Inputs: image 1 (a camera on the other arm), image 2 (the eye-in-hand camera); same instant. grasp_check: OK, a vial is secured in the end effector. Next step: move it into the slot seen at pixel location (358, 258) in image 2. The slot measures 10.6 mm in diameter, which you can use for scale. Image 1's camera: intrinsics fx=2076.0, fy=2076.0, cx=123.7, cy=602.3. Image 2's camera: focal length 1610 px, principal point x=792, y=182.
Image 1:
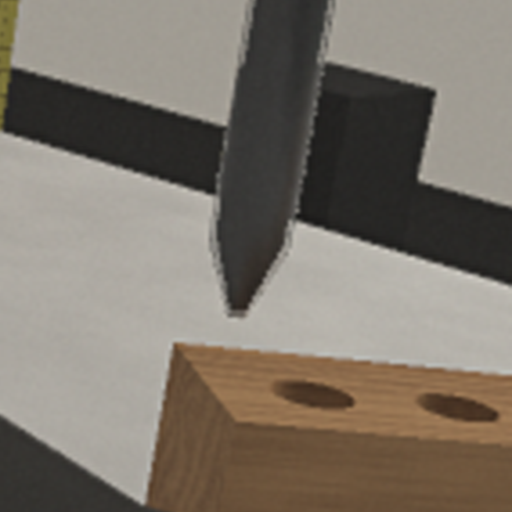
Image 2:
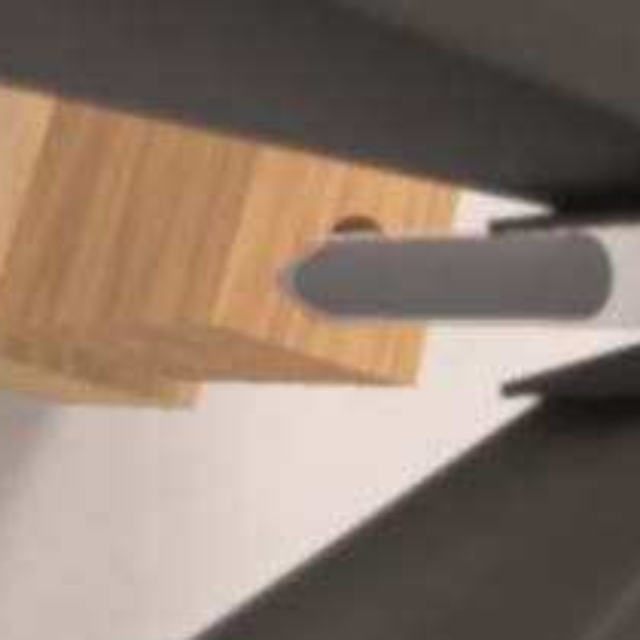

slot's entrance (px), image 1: x=311, y=394
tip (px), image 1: x=236, y=315
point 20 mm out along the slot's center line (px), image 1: x=345, y=228
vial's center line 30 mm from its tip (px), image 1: x=280, y=66
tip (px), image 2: x=283, y=280
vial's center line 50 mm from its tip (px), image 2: x=603, y=276
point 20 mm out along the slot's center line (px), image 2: x=468, y=252
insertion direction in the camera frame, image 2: [-0.79, 0.06, 0.61]
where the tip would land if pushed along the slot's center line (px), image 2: x=256, y=281
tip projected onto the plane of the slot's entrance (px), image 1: x=228, y=356
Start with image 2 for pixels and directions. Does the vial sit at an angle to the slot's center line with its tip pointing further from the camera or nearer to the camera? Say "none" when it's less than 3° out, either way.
none
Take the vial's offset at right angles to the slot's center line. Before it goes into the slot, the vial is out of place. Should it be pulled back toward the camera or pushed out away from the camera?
Pushed out
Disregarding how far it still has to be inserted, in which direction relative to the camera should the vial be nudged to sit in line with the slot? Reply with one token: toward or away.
away
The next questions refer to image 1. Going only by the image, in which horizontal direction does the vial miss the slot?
Leftward
